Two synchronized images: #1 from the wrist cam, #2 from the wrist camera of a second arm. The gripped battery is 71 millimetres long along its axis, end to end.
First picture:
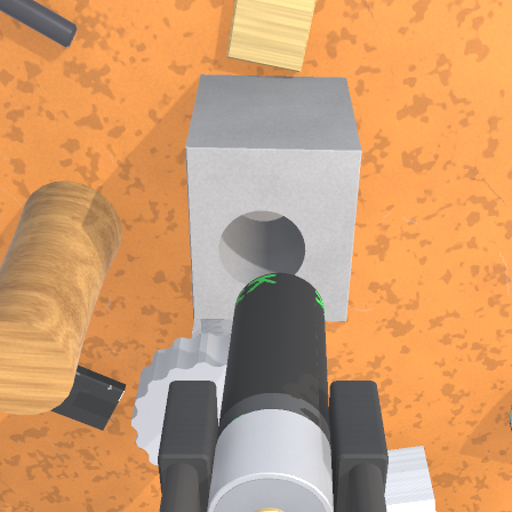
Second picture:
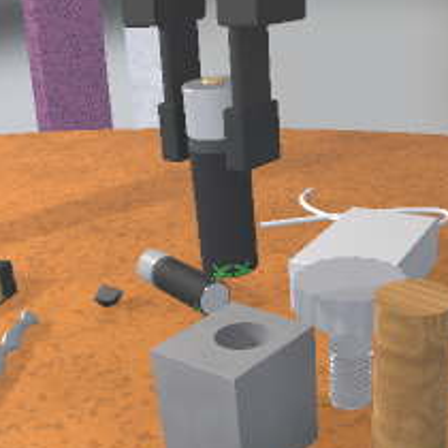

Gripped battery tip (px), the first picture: [279, 312]
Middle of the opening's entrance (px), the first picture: [262, 250]
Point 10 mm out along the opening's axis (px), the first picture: [261, 270]
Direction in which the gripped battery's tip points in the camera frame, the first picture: [0.03, -0.58, 0.82]
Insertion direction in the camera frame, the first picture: [0.00, -0.63, 0.78]
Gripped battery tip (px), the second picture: [230, 265]
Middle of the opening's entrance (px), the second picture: [242, 335]
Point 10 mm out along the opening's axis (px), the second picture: [240, 312]
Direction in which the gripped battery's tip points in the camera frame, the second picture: [0.04, 0.81, 0.58]
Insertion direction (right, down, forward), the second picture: [0.03, 0.85, 0.53]
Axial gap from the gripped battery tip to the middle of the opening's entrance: 27.9 mm
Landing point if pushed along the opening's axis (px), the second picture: [235, 331]
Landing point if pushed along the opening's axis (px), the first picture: [278, 253]

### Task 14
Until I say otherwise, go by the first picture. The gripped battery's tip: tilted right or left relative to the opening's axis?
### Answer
Right

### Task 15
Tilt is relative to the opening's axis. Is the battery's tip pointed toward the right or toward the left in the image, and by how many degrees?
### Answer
Toward the right, 2°

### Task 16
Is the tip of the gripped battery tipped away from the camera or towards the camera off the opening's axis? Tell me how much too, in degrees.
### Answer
Away, 4°

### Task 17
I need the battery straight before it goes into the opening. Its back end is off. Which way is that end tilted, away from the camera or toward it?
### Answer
Toward the camera.

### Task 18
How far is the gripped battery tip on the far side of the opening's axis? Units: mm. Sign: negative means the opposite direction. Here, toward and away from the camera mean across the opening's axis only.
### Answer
0.9

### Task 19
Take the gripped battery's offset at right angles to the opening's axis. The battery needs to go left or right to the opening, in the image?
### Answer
Left

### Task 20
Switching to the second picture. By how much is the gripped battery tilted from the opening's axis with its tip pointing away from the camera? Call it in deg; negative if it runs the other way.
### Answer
4

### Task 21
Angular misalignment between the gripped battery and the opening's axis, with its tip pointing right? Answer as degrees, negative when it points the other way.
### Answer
1

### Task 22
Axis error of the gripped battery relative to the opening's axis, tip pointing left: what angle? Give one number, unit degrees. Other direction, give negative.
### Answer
-1
